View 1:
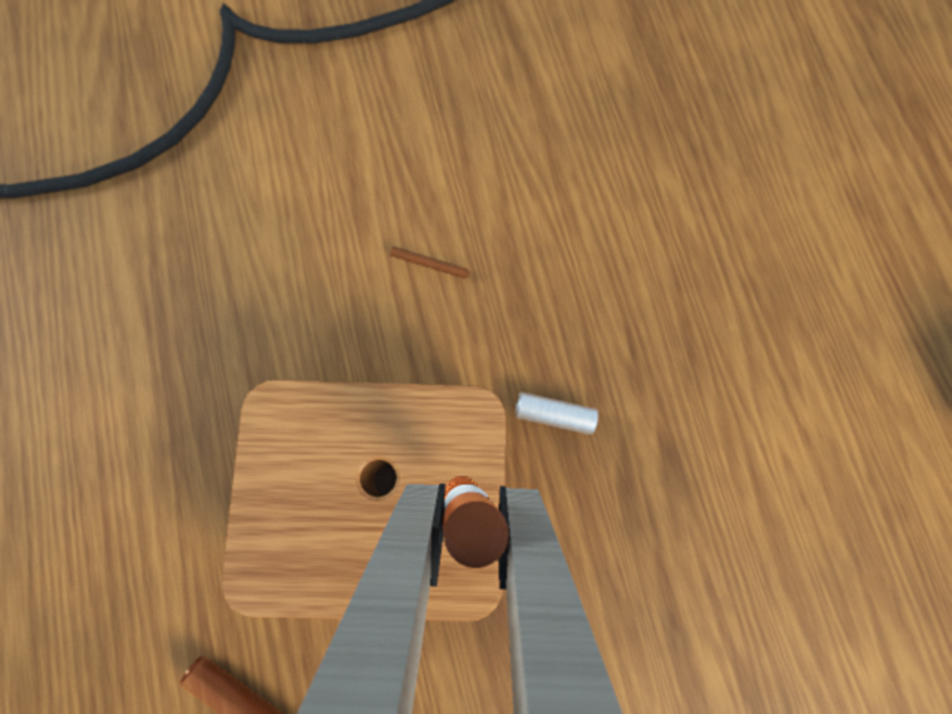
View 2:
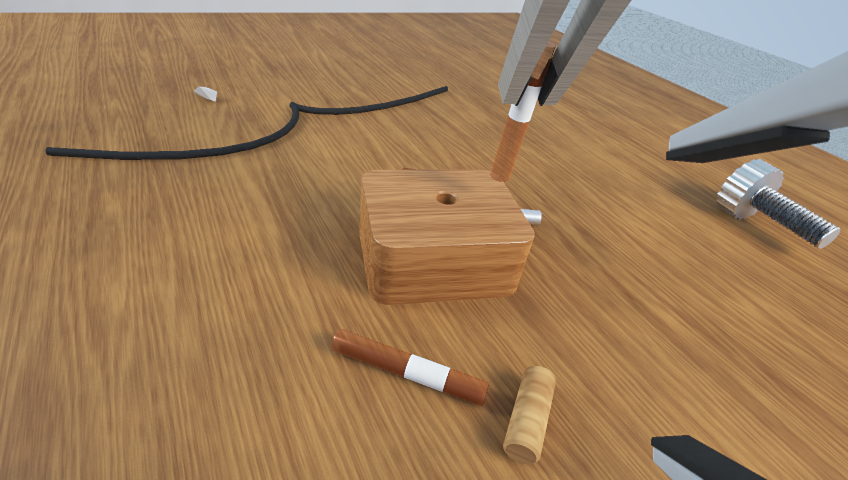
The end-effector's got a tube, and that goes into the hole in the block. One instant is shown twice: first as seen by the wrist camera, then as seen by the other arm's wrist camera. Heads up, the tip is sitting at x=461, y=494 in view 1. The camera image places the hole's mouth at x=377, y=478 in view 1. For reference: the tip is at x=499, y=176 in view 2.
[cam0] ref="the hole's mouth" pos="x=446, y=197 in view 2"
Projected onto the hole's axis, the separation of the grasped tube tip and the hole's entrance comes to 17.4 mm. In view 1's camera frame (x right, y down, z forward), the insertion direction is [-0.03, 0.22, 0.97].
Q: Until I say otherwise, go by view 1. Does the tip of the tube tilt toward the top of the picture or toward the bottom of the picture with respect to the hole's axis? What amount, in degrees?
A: Up, 5 deg
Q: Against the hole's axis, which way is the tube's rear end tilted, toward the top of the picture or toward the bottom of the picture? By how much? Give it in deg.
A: Down, 5 deg
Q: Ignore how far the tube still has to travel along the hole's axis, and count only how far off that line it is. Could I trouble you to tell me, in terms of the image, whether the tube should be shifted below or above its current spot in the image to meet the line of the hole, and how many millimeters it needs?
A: Above, 5.4 mm
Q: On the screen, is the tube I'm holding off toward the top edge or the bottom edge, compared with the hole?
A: bottom
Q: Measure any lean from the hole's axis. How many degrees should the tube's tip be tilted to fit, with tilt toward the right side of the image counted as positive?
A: 2°
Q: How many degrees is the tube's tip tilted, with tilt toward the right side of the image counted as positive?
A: -2°
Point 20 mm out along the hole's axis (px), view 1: x=369, y=476
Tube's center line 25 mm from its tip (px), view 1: x=464, y=502
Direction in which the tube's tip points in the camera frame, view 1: [-0.06, 0.14, 0.99]
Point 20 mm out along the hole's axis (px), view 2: x=451, y=169
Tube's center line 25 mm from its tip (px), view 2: x=511, y=140
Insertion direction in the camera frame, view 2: [-0.12, 0.78, 0.62]
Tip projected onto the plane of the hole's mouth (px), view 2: x=493, y=200
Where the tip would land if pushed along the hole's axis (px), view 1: x=461, y=494
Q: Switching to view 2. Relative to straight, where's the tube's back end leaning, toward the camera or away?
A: It's leaning toward the camera.
